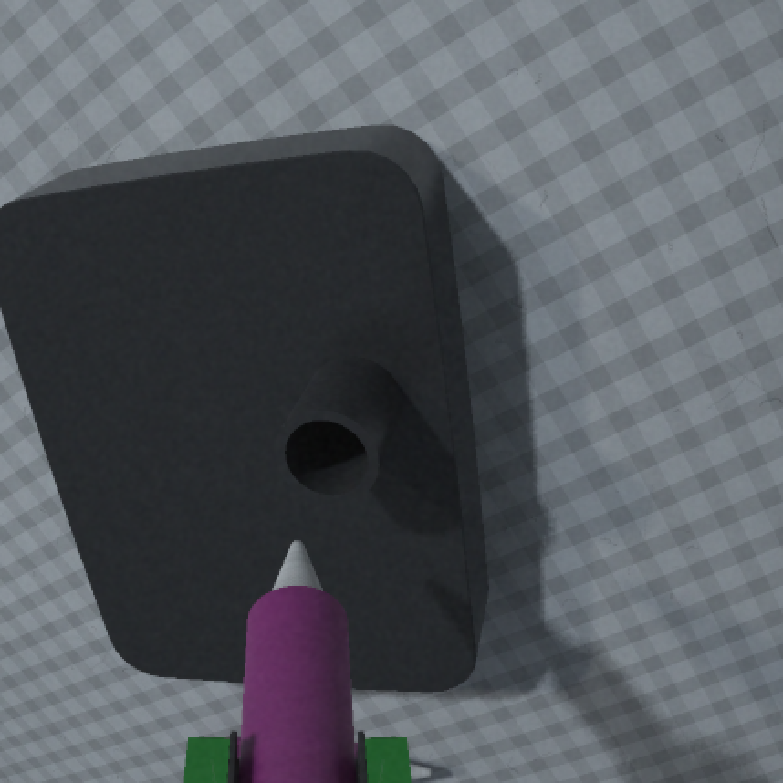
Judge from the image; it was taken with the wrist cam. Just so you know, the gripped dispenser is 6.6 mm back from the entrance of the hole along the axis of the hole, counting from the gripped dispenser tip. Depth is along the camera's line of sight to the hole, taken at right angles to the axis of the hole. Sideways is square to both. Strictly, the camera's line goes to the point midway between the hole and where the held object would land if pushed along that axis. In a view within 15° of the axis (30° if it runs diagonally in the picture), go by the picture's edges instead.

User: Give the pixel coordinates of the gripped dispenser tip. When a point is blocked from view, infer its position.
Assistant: (297,545)
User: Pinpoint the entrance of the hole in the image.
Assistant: (326,458)
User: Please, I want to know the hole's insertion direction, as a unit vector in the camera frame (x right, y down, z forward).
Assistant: [0.27, -0.48, 0.83]
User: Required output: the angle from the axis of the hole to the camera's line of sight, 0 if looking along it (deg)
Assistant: 33°
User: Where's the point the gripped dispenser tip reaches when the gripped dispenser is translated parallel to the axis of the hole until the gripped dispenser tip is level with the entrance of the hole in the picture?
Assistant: (308,523)
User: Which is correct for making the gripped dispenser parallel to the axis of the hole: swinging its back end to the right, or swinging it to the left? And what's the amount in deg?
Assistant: left, 15°
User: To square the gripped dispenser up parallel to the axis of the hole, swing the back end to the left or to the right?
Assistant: left
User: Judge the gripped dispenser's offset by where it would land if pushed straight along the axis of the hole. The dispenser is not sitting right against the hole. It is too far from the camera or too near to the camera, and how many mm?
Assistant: Too far from the camera, by 12.8 mm.
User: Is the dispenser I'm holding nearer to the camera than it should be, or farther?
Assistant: It's farther than it should be.
